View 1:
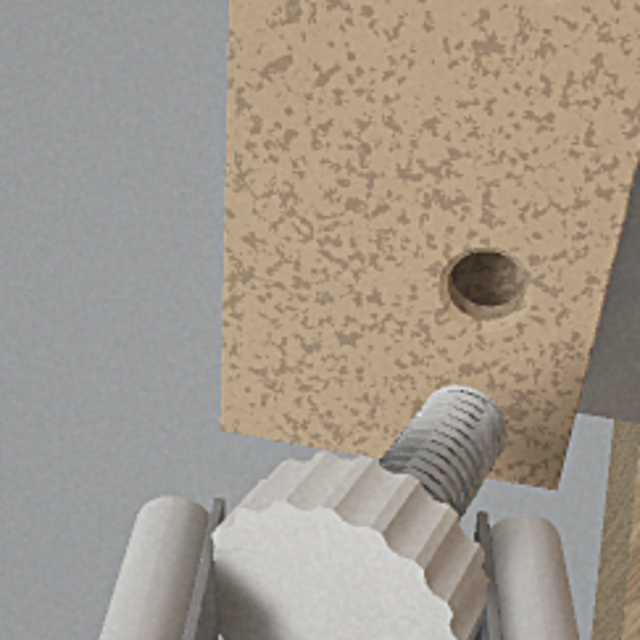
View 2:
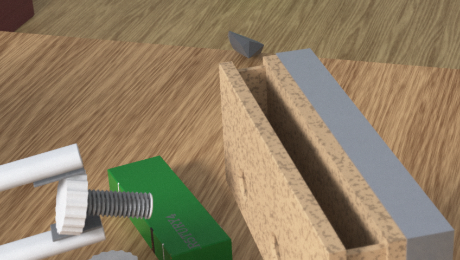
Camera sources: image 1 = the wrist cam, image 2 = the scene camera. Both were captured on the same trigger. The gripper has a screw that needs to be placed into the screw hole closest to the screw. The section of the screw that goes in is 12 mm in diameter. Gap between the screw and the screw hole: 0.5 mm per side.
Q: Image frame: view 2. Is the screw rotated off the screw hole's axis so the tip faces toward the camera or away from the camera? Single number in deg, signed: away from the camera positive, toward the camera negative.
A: 8

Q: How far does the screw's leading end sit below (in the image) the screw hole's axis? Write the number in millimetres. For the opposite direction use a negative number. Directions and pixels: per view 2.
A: 2

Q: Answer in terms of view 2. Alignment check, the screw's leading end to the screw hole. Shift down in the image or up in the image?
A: up

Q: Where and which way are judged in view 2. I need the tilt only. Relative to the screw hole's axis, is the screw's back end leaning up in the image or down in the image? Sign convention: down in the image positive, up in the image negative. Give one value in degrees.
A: -13

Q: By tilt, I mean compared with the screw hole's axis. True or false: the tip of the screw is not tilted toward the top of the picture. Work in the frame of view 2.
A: True

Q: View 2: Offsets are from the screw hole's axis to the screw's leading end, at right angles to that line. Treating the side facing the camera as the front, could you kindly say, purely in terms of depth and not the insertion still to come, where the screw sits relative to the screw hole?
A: In front of it
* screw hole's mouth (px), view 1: (485, 290)
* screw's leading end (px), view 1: (466, 423)
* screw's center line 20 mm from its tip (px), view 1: (404, 512)
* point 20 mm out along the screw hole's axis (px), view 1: (475, 352)
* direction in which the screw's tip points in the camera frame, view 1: [0.40, -0.46, 0.79]
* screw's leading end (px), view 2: (150, 206)
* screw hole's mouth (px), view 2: (243, 185)
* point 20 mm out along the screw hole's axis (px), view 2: (200, 192)
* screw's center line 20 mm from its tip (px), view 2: (105, 203)
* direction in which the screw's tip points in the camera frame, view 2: [0.95, 0.08, 0.31]
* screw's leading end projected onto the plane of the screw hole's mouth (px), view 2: (245, 189)
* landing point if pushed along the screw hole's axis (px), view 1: (490, 271)

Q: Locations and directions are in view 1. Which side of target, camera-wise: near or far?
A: Near.
